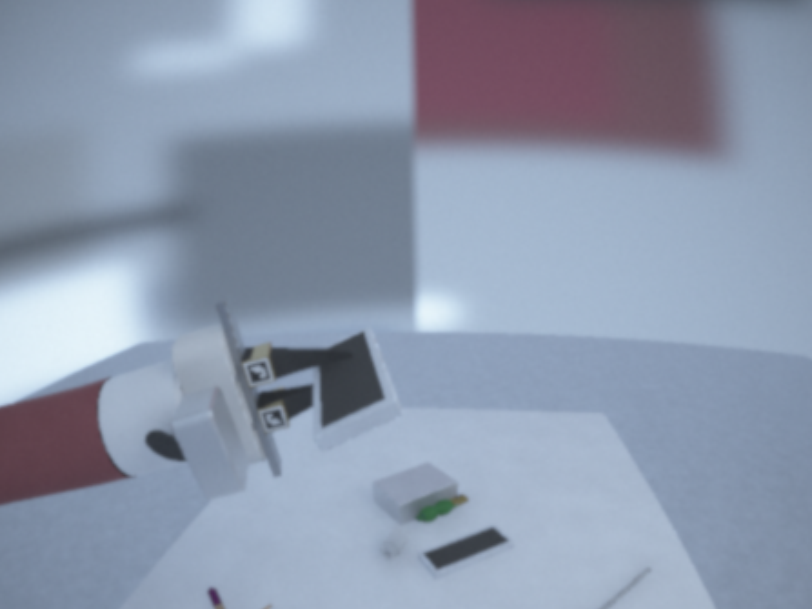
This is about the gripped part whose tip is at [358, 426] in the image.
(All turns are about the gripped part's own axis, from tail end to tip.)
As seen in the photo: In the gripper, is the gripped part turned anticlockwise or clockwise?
Anticlockwise

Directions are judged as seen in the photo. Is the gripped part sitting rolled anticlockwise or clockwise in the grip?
Anticlockwise

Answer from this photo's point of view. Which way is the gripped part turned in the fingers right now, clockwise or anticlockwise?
Anticlockwise
